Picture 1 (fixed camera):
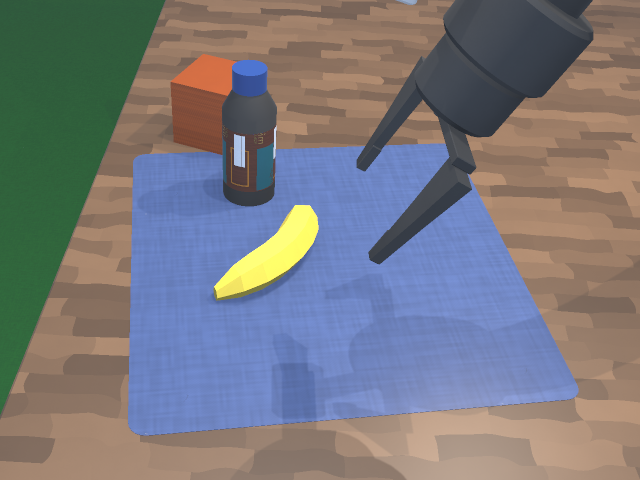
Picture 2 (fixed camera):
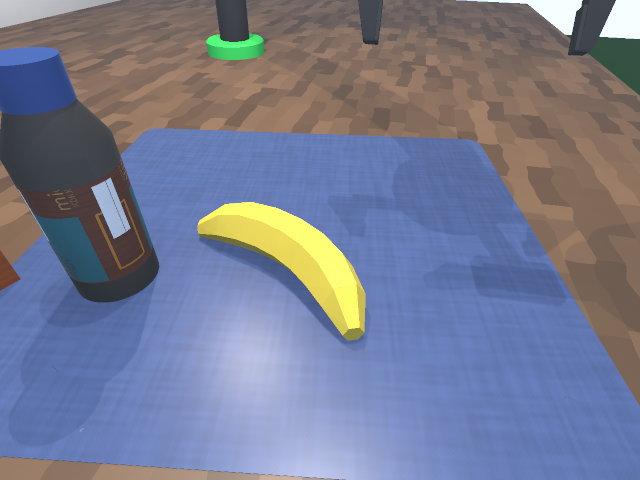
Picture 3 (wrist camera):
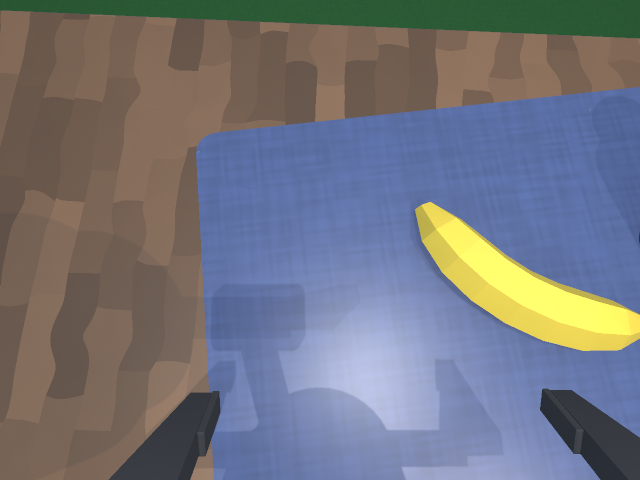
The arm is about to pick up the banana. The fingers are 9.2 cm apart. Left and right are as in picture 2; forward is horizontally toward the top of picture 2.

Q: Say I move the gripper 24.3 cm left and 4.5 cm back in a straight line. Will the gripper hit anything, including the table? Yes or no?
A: Yes
